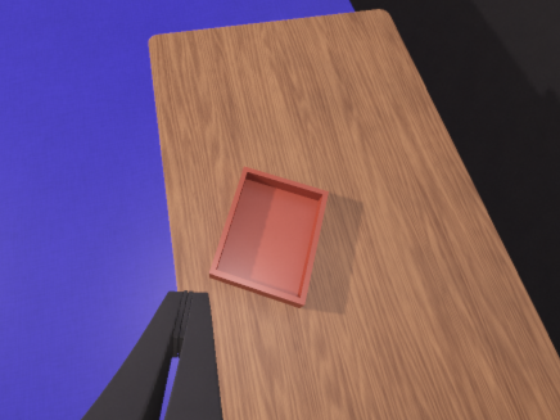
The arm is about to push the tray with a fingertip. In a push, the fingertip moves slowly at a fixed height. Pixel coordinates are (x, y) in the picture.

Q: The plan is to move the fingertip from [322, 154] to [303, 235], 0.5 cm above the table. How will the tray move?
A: It slides, and turns clockwise by about 25° (seen from above).

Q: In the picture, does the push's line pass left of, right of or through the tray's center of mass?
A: Right of it

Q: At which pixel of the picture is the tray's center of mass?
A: [269, 234]
